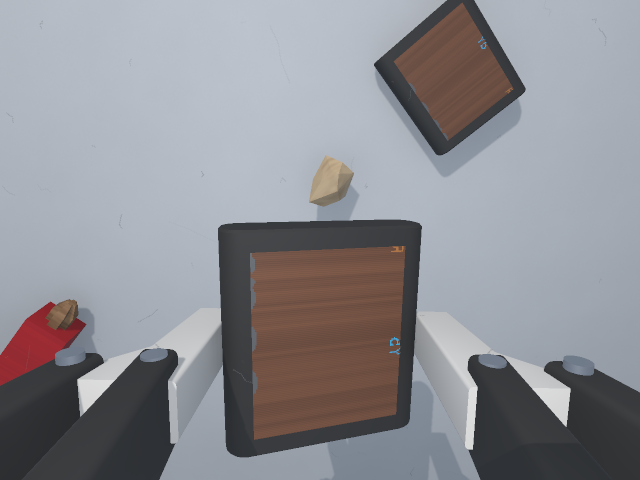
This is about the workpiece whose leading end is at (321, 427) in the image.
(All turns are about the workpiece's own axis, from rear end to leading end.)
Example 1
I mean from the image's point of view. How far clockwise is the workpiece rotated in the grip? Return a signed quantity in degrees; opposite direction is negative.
-16.5
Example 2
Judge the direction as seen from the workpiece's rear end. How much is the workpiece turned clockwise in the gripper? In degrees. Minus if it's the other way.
-16.5
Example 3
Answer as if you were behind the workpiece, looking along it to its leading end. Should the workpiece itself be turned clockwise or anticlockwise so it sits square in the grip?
Clockwise
